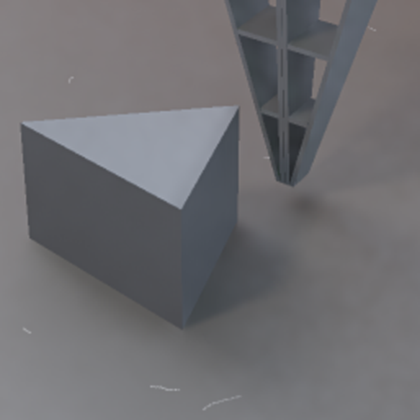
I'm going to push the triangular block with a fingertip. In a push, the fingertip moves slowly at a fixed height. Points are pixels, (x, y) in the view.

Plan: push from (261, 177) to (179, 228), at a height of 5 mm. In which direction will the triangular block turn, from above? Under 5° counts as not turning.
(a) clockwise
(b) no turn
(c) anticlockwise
a
